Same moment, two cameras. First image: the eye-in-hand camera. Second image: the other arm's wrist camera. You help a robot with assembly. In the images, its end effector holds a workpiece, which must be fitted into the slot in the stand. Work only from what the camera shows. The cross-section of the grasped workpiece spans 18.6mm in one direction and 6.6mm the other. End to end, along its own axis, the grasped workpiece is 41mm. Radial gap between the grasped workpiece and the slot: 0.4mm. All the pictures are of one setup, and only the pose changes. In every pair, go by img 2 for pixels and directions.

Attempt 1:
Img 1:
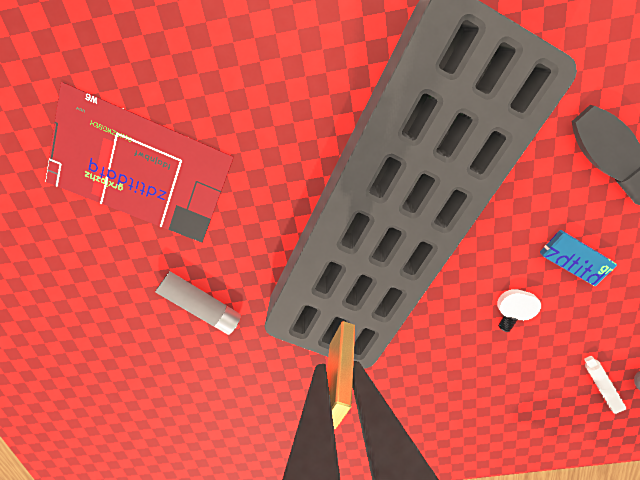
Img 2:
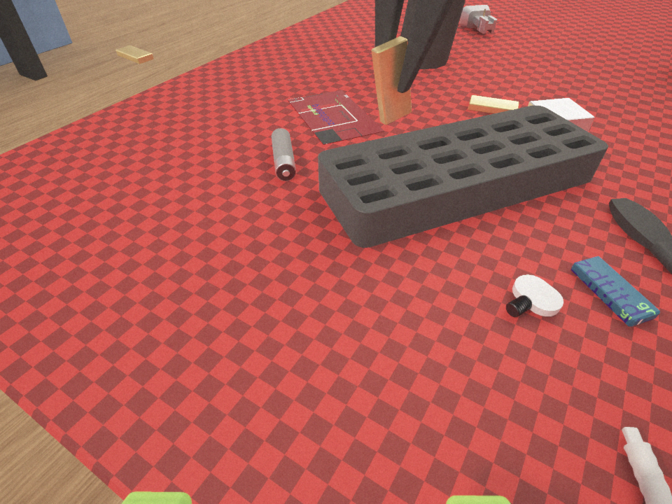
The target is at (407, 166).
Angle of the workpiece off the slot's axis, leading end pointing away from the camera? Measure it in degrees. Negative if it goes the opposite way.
5

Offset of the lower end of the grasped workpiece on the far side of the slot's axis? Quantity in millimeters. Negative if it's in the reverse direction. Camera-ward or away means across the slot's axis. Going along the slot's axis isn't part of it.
2.5

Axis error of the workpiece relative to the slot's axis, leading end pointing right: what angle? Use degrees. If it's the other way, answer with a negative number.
10

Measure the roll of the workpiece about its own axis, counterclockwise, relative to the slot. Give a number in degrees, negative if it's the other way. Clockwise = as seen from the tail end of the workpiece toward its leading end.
7

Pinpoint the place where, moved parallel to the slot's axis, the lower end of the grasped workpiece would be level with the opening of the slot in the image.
(391, 162)

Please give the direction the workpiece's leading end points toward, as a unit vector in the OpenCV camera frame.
[0.19, 0.66, 0.73]

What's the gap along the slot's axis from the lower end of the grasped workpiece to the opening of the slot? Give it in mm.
30.1 mm

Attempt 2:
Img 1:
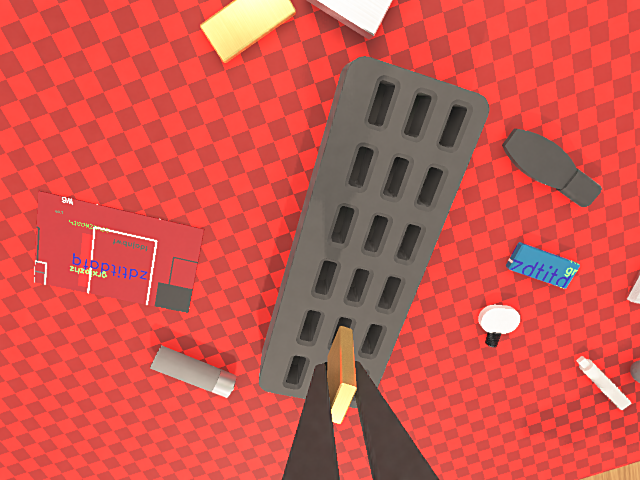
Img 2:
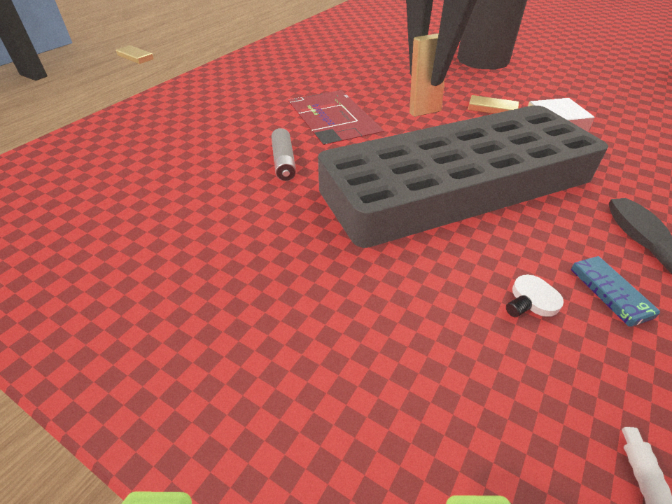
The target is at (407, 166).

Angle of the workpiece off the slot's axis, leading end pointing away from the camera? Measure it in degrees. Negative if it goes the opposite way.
-4

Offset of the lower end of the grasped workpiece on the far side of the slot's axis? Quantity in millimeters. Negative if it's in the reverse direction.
13.9

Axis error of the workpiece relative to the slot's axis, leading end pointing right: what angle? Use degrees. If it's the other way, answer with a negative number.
4

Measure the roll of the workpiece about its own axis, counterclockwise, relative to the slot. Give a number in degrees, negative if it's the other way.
-2

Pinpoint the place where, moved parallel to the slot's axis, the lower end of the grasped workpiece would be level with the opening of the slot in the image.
(418, 155)

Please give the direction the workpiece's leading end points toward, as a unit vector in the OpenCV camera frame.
[0.06, 0.77, 0.64]

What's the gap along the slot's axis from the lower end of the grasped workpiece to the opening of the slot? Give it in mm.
28.9 mm

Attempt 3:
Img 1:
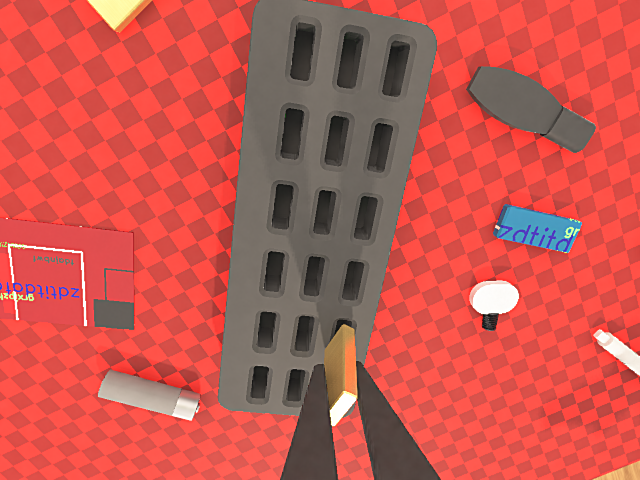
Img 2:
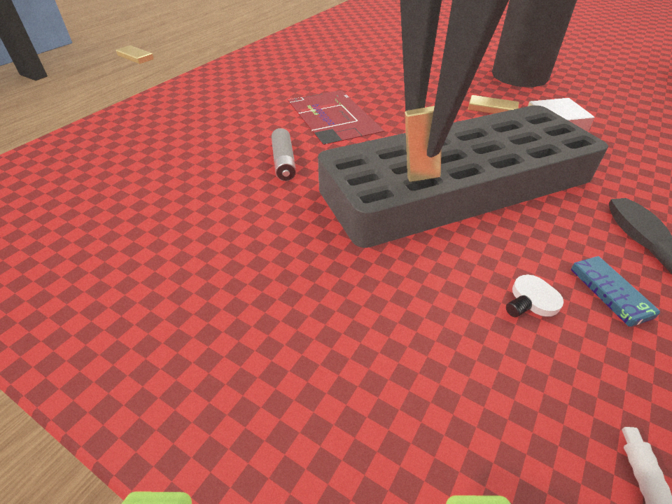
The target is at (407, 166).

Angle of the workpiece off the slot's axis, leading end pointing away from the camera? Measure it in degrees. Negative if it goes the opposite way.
0

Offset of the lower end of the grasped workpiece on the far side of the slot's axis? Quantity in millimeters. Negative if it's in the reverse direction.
-12.5

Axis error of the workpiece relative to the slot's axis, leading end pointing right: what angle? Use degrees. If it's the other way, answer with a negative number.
9

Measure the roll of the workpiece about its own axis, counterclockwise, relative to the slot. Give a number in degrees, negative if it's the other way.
-19

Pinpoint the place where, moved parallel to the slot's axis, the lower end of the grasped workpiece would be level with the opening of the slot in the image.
(423, 180)

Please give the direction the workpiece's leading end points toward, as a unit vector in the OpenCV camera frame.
[0.15, 0.73, 0.66]

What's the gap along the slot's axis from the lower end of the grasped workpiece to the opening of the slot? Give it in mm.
2.0 mm

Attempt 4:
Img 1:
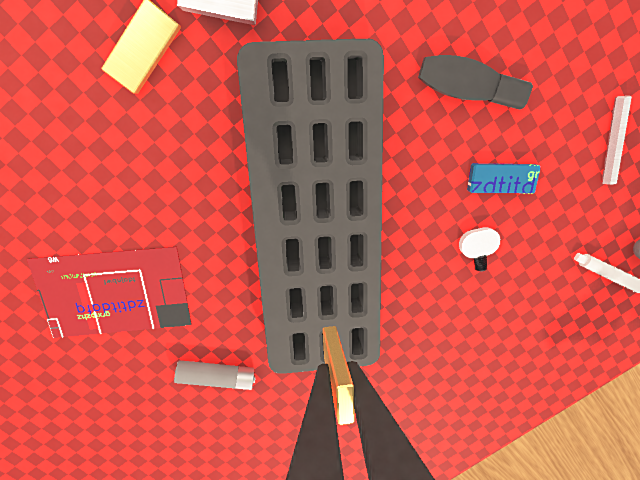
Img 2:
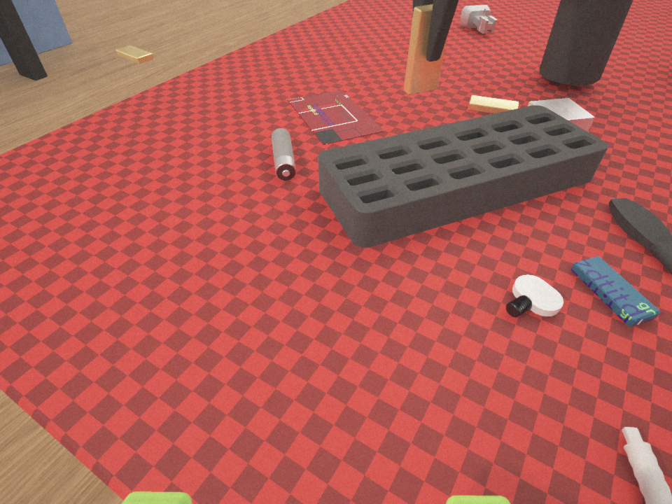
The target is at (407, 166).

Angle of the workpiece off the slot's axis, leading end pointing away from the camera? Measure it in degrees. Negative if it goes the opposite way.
2

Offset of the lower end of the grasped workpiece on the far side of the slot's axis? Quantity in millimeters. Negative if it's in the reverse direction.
4.8

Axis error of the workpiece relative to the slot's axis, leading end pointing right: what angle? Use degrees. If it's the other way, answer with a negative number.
-1

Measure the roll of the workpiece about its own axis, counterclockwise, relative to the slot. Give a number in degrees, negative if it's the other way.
1

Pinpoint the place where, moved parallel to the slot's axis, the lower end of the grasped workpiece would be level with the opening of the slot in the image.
(409, 162)

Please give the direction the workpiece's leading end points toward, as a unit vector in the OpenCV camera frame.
[-0.01, 0.69, 0.72]

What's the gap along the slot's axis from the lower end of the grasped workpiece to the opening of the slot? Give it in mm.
45.8 mm

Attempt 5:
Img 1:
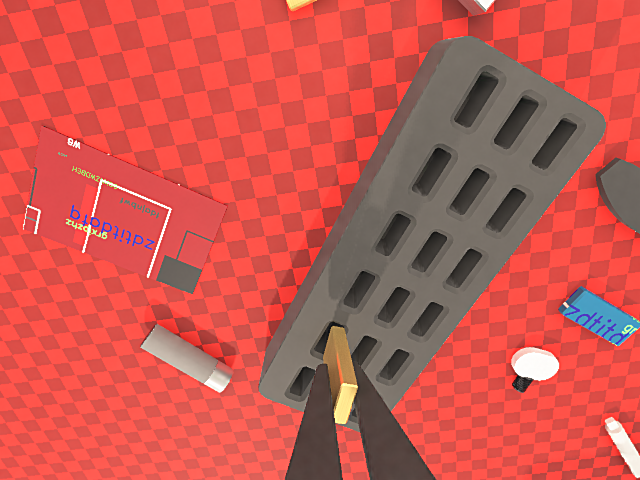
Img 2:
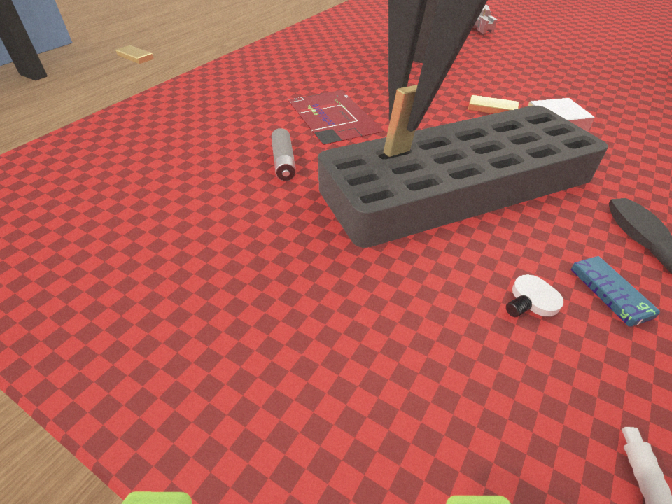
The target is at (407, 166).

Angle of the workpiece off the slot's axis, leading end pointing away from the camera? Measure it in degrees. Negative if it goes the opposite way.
-2

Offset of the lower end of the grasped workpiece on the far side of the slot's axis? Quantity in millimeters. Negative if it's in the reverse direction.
13.8

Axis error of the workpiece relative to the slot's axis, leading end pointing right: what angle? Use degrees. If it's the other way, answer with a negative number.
-6

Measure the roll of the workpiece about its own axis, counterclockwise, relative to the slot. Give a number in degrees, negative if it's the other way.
13

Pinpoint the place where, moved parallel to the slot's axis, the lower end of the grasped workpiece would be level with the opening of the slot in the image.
(396, 153)

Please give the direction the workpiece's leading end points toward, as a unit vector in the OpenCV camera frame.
[-0.11, 0.72, 0.68]

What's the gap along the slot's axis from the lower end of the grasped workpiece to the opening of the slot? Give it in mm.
1.1 mm

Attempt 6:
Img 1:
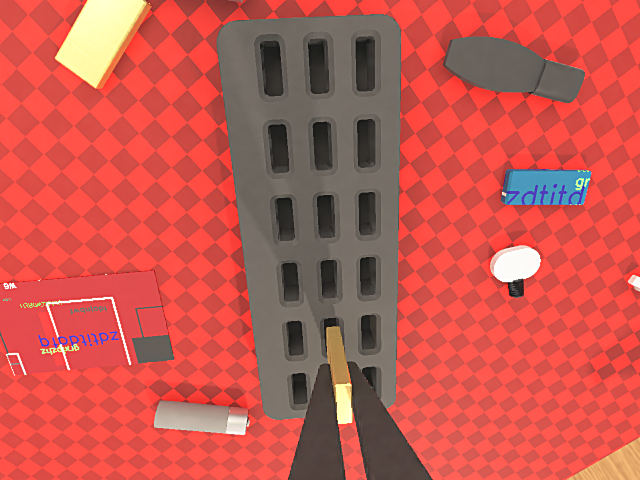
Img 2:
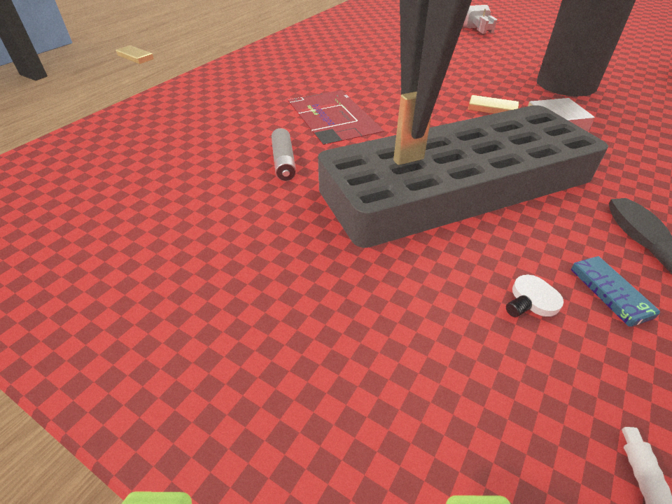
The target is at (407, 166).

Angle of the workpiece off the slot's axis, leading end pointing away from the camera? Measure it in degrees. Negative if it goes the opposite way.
0

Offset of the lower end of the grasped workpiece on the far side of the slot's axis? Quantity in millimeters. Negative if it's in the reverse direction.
0.0

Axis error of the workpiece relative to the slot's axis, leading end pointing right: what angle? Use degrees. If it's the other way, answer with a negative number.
0

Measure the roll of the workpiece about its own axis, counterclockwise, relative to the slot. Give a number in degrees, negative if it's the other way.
0

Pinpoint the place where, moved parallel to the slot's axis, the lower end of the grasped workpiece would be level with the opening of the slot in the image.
(407, 166)

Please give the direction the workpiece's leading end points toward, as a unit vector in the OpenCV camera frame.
[0.00, 0.71, 0.70]

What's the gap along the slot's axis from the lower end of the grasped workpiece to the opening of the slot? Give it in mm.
4.6 mm
